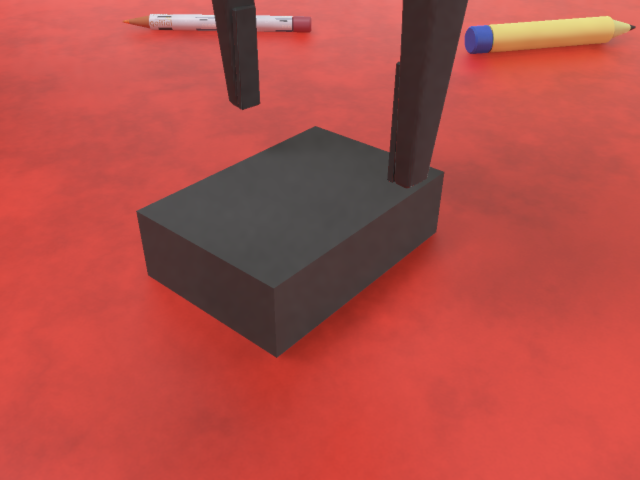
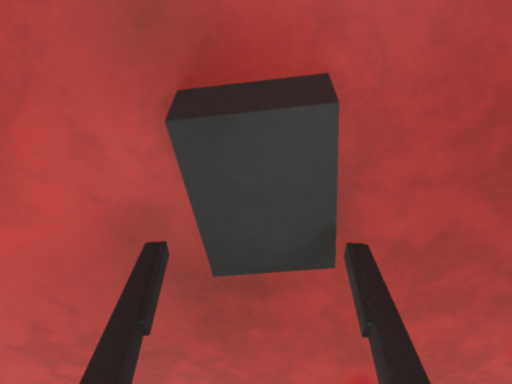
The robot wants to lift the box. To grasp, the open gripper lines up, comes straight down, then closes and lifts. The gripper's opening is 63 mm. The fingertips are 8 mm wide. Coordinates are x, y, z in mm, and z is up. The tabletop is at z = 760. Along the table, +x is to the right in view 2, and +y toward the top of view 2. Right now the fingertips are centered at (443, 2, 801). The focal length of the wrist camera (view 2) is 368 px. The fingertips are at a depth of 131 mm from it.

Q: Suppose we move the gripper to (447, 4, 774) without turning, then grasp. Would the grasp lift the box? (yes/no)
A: yes

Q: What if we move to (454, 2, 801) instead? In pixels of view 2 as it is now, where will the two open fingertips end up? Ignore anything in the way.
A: (198, 247) and (375, 249)

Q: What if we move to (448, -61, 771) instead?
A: (206, 284) and (325, 285)
